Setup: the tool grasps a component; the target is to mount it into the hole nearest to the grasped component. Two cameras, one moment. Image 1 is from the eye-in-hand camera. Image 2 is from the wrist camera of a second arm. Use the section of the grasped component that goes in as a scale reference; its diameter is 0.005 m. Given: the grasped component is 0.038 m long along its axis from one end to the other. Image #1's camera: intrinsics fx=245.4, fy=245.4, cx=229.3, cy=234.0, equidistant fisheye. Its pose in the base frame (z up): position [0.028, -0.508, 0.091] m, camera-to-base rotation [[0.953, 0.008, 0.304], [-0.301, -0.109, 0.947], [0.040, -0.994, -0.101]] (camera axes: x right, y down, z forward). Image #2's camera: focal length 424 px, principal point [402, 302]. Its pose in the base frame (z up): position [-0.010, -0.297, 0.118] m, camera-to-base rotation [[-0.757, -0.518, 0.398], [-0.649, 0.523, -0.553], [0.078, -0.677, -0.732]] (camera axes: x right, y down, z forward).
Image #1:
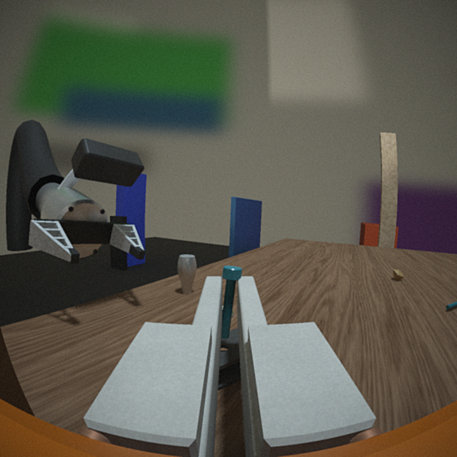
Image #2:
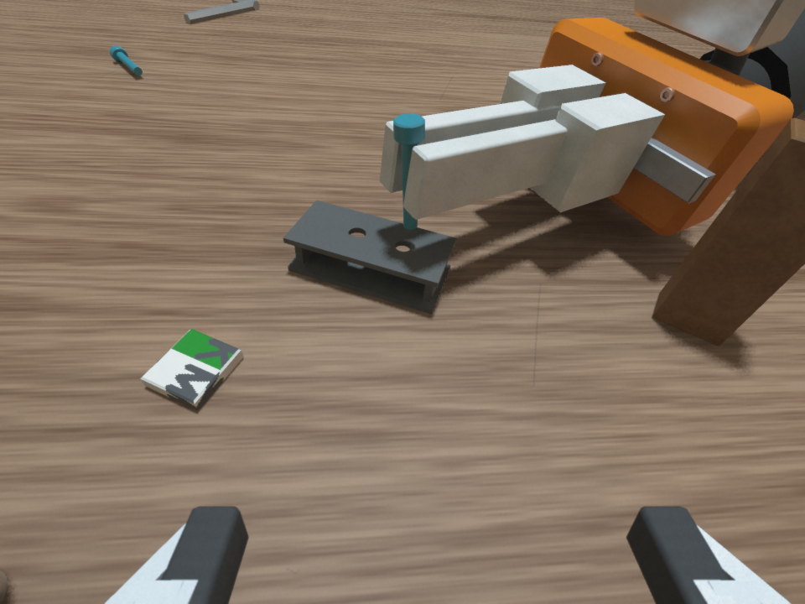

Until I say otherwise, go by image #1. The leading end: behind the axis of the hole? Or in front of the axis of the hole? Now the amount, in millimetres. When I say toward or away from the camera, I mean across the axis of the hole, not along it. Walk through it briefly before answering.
Image #1: leading end at [224, 336], hole at [223, 347]
Image #2: leading end at [410, 225], hole at [403, 246]
Let g be the gap along the axis, d the offset away from image #1's camera, and s the offset to the right in image #1
s ≈ 0.2 mm
In image #1 it looks 5.9 mm out along the axis: 0.85 g + 0.53 d = 5.9
In image #2 it looks 7.6 mm out along the axis: 0.77 g - 0.37 d + 0.52 s = 7.6
Solving: g = 8.5 mm, d = -2.5 mm
Final answer: 2.5 mm in front
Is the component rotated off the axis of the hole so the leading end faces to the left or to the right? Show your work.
Leading end at [224, 336]
30 mm back along its center line: [230, 282]
If it were straight, that would be at [226, 283]
The difference has a component of 4.7 px to the right
At about 2.03 px/mm, that's 4.7 / 2.03 = 2.3 mm
Its rear end leans asin(2.3 / 30) = 4° that way, so its leading end points to the left
Final answer: Left
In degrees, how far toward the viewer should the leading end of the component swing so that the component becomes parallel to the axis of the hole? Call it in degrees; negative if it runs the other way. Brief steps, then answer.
If it were straight, the component would be seen about 60° from end-on
It's seen about 65° from end-on
Its rear end leans 65 - 60 = 5° away from the viewer, so its leading end points toward the viewer
Final answer: -5
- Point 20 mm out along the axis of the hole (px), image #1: [224, 315]
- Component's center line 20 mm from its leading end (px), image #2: [409, 174]
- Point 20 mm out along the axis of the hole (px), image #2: [407, 200]
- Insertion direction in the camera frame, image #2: [-0.08, 0.68, 0.73]
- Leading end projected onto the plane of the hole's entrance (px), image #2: [408, 244]
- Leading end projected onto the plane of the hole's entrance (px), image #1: [223, 349]
